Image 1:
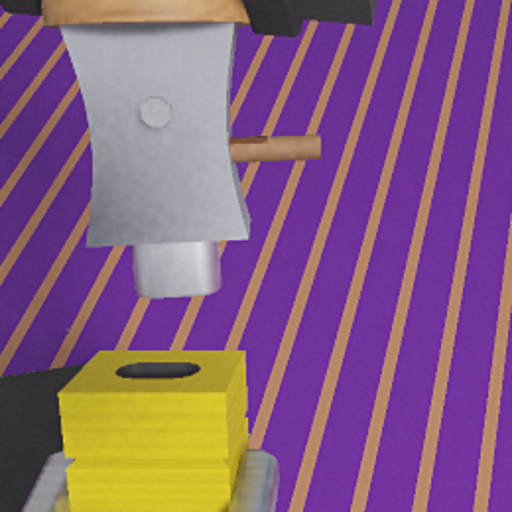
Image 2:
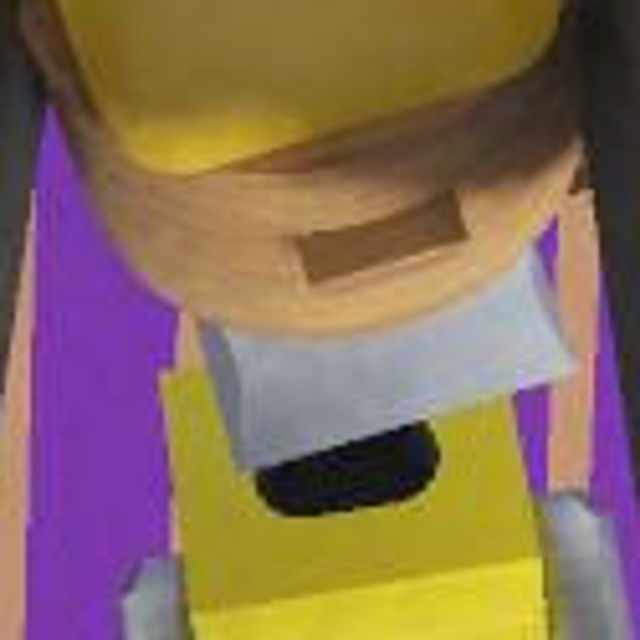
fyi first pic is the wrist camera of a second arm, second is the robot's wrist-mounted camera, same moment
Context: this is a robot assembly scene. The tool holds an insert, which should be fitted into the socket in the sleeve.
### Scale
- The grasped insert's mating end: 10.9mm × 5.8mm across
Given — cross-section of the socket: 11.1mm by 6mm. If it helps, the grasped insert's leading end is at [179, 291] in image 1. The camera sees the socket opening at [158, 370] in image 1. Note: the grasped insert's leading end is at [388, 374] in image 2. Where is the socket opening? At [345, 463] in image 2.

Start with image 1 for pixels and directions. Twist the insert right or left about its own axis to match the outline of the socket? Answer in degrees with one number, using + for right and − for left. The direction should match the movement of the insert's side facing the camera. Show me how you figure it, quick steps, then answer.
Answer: Across its tip, its midline runs from [138, 293] to [219, 288]
Matched to the socket, that would run from [139, 291] to [218, 290]
So it's rolled about 7° right
Answer: -7
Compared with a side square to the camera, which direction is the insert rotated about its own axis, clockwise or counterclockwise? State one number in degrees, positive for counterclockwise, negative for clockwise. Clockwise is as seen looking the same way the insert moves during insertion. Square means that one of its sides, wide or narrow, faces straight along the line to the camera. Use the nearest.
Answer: -7
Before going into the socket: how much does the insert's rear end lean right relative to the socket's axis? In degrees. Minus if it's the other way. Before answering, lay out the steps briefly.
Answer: Tip at [179, 291]
30 mm back along its center line: [157, 50]
If it were straight, that would be at [164, 50]
The difference has a component of 6.8 px left
At about 8.62 px/mm, that's 6.8 / 8.62 = 0.8 mm
Its rear end leans asin(0.8 / 30) = 2° that way, so its tip points right
Answer: -2
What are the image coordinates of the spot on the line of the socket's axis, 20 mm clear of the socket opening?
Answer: [147, 221]
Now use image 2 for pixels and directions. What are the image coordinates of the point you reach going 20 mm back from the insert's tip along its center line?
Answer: [355, 224]
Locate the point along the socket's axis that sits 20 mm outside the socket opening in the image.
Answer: [317, 322]
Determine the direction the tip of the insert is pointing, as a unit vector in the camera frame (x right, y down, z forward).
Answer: [0.10, 0.49, 0.86]
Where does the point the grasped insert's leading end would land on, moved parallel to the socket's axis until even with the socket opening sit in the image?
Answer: [400, 447]
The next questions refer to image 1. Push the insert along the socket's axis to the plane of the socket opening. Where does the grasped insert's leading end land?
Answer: [184, 369]
